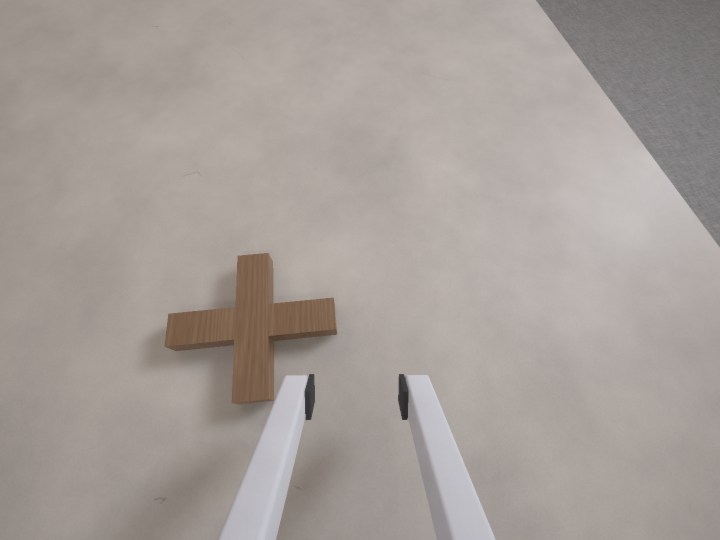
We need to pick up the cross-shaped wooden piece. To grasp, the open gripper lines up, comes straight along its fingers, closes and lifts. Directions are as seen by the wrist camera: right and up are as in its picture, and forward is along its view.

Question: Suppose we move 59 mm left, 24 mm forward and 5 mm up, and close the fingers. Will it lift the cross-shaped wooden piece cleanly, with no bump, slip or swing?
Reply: Yes

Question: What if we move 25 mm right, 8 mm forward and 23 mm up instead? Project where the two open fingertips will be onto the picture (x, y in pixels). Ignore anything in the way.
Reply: (367, 334) and (447, 334)

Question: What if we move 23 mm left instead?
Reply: (265, 387) and (349, 387)

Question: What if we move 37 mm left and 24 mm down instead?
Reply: (236, 438) and (320, 438)
